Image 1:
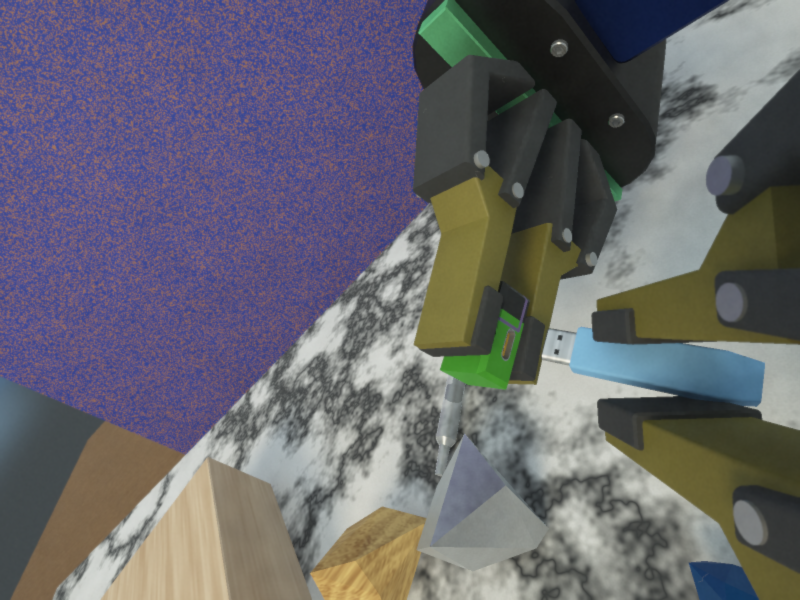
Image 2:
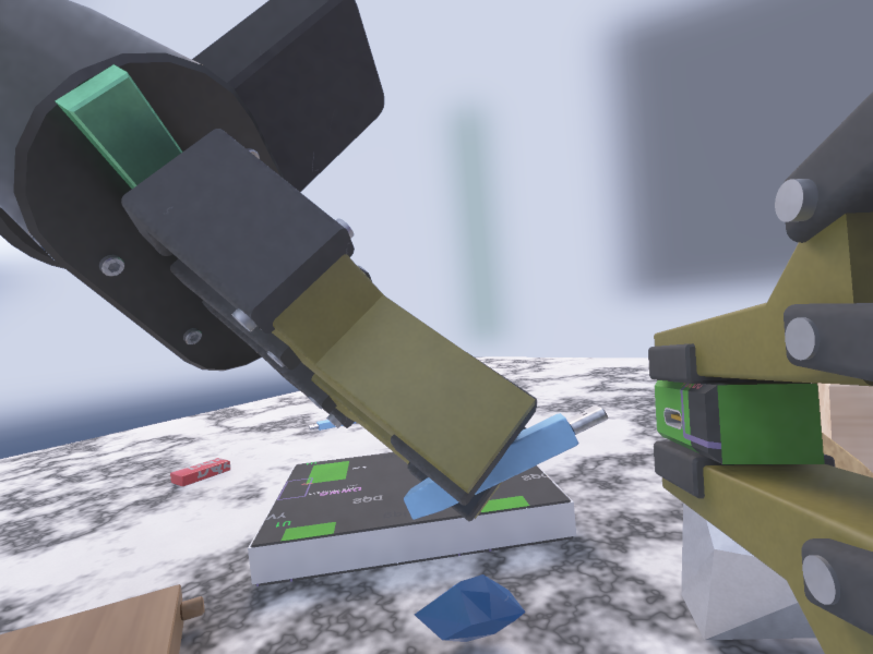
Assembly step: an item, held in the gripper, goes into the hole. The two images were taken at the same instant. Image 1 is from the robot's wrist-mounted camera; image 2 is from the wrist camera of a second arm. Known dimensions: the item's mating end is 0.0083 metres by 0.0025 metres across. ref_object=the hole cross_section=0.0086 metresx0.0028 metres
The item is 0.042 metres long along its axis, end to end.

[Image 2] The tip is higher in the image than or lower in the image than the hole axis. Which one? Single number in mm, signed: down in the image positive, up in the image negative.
-1
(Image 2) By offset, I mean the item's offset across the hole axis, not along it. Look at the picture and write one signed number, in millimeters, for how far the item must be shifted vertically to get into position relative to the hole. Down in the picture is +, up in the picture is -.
+1 mm
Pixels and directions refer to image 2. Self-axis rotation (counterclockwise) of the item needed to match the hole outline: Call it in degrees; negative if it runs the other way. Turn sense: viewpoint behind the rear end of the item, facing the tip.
-1
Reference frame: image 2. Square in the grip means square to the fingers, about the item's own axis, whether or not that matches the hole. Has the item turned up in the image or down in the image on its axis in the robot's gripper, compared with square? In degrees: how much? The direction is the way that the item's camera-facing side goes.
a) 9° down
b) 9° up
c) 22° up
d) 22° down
d
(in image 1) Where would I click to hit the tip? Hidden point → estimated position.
[545, 343]
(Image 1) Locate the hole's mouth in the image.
[508, 344]
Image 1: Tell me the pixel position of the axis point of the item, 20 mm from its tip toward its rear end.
[636, 361]
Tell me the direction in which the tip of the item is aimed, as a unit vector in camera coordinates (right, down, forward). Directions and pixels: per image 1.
[-0.84, -0.14, 0.53]
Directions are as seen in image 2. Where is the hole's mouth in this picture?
[672, 418]
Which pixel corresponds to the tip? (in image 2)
[602, 411]
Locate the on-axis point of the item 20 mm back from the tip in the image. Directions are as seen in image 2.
[509, 456]
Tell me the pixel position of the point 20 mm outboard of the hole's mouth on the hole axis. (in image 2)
[564, 419]
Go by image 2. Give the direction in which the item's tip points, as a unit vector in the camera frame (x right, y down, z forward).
[0.88, -0.46, -0.09]
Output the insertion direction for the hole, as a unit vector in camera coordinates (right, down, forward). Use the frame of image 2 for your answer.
[0.99, -0.03, -0.11]
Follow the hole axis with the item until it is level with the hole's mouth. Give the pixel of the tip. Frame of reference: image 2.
[672, 410]
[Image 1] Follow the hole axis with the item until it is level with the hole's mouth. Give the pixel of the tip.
[505, 343]
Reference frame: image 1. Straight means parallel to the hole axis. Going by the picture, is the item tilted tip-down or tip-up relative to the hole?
tip-up
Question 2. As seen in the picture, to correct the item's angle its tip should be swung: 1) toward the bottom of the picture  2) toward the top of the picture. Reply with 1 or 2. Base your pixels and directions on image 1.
1
